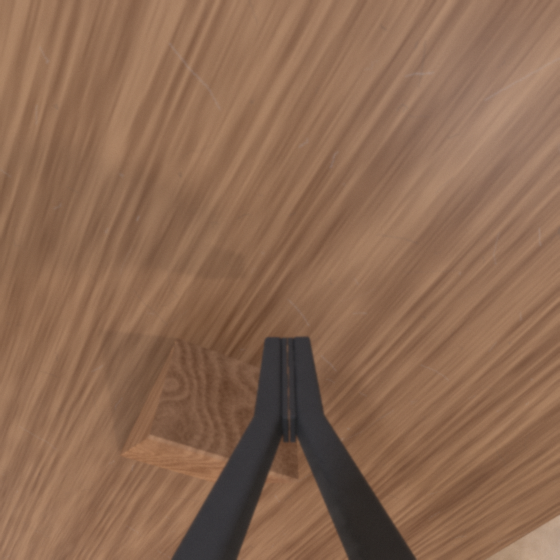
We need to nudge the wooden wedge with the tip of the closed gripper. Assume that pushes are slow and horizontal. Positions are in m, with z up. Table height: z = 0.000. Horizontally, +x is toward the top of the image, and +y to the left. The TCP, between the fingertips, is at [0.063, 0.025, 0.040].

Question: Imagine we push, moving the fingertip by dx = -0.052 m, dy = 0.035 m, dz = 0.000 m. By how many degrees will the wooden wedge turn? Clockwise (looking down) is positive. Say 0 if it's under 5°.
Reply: -14

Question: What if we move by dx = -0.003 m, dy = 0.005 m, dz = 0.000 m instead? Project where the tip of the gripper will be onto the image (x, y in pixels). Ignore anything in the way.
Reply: [270, 356]

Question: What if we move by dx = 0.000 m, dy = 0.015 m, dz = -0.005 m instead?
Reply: [240, 338]

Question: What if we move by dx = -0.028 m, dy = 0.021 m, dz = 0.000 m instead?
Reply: [224, 412]
